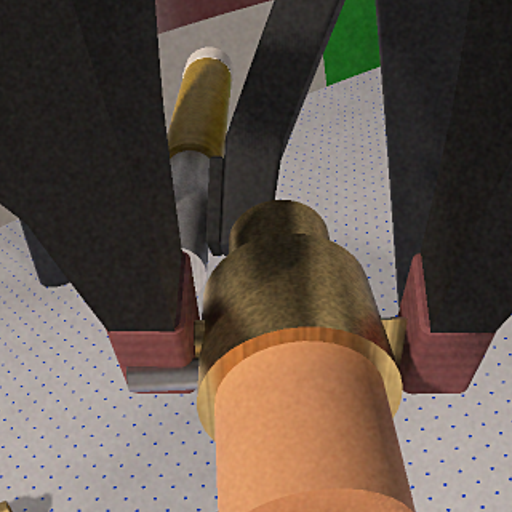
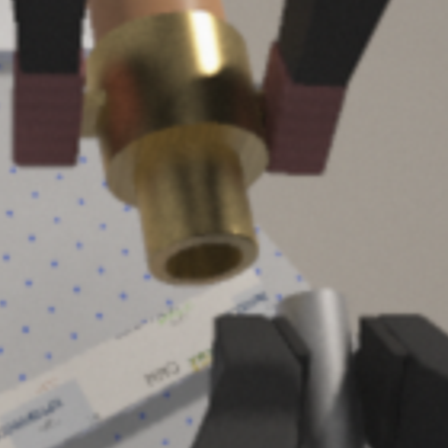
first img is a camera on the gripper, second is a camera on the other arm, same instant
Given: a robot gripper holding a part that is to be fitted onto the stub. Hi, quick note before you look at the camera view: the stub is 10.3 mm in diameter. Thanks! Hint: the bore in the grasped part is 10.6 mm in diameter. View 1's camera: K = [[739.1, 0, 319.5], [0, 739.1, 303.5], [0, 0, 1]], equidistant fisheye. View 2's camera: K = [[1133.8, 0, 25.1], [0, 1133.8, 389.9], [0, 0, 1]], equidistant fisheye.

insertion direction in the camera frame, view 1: [-0.07, -0.60, 0.80]
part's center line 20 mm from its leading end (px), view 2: [180, 135]
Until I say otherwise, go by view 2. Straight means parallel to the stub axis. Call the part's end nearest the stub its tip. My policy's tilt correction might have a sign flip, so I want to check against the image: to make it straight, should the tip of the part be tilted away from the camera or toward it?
The tip should be tilted away from the camera.
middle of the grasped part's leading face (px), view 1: [278, 241]
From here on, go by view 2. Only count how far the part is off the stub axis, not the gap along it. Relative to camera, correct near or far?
Far
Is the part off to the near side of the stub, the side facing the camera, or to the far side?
near
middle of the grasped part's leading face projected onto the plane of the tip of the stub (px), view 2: [206, 282]
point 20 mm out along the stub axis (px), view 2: [291, 177]
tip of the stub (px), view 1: [174, 274]
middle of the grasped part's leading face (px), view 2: [204, 262]
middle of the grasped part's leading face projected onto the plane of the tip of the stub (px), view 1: [278, 230]
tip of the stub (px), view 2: [310, 304]
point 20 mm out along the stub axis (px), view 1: [162, 356]
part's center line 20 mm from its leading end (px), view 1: [290, 331]
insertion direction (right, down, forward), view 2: [0.04, 0.95, -0.31]
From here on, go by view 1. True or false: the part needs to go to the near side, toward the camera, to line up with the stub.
False
